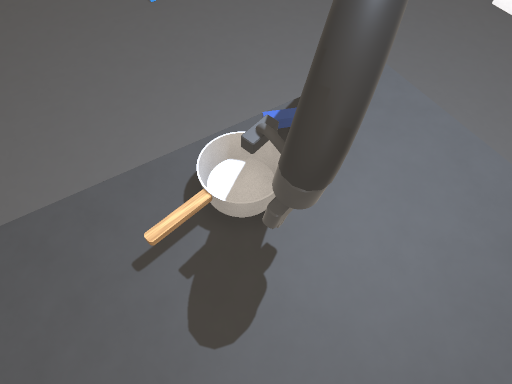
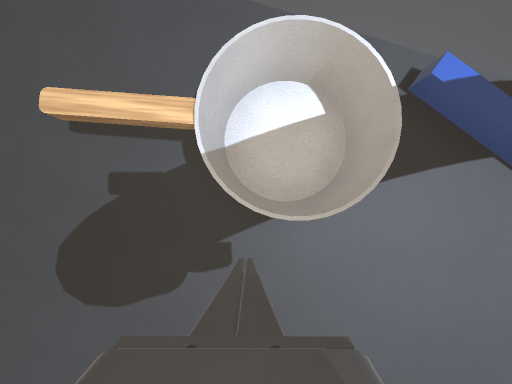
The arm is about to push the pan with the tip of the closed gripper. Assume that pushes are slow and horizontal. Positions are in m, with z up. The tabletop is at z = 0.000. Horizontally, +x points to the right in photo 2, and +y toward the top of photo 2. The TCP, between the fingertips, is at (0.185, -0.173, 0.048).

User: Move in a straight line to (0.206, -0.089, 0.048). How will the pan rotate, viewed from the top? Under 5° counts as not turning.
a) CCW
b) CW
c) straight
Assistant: c

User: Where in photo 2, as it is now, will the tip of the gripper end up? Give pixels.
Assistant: (268, 169)
